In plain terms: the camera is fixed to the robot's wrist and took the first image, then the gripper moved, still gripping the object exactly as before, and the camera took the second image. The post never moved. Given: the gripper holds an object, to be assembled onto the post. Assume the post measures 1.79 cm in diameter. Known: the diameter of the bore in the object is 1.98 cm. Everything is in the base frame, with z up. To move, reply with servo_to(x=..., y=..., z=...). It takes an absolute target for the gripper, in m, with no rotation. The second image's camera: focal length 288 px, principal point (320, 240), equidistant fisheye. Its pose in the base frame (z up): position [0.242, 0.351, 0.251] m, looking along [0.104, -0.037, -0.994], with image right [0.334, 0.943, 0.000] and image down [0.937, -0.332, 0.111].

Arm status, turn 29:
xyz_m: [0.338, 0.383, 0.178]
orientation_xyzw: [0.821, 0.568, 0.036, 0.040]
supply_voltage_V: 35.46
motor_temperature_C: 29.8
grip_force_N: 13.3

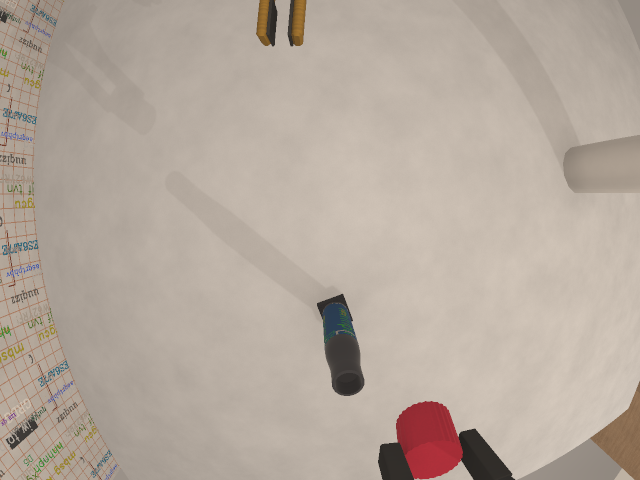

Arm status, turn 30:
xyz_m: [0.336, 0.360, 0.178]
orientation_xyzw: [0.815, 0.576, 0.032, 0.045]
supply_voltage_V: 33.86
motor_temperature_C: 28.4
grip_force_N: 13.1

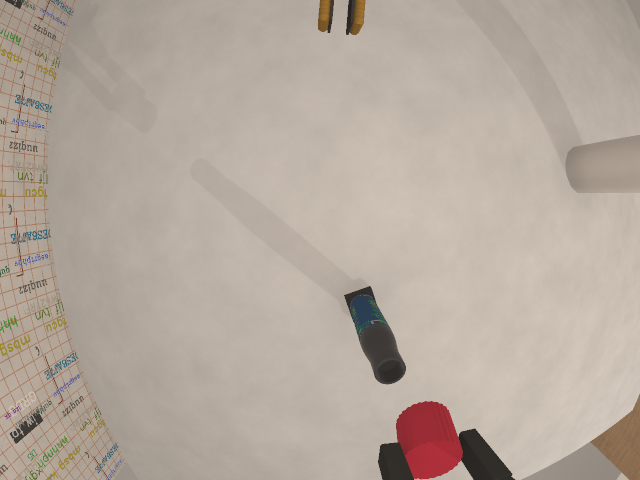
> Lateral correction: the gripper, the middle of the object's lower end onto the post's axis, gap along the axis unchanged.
servo_to(x=0.334, y=0.355, z=0.178)
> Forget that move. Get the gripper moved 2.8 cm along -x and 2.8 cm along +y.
servo_to(x=0.308, y=0.388, z=0.178)
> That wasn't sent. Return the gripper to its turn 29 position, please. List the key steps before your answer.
Now at [0.336, 0.360, 0.178]
Move by [0.002, 0.023, 0.000]
x: 0.336 + 0.002 = 0.338
y: 0.360 + 0.023 = 0.383
z: 0.178 + 0.000 = 0.178
Final answer: servo_to(x=0.338, y=0.383, z=0.178)
